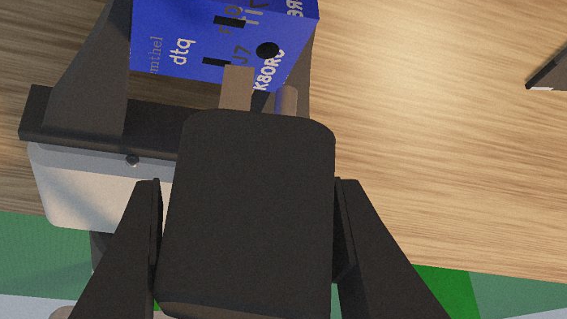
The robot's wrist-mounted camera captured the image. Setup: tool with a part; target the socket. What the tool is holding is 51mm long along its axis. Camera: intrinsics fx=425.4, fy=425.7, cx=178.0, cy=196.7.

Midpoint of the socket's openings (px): (243, 46)
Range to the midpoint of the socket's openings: 10.9 cm
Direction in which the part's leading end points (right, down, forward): [0.16, -0.92, 0.37]
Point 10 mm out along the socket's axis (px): (243, 79)
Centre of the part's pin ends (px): (260, 87)
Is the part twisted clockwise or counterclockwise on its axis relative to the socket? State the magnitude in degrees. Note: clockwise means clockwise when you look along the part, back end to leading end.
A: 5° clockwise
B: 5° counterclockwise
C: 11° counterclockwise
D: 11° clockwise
C
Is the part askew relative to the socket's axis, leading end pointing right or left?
Right
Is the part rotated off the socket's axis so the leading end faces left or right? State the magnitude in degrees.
6° right
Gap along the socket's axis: 12.3 mm
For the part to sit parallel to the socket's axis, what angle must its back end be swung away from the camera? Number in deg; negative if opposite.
-3
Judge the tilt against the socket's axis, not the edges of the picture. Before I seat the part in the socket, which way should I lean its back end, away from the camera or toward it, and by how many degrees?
Toward the camera, by 3 degrees.
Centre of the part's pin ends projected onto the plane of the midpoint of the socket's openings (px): (259, 47)
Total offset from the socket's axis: 3.7 mm
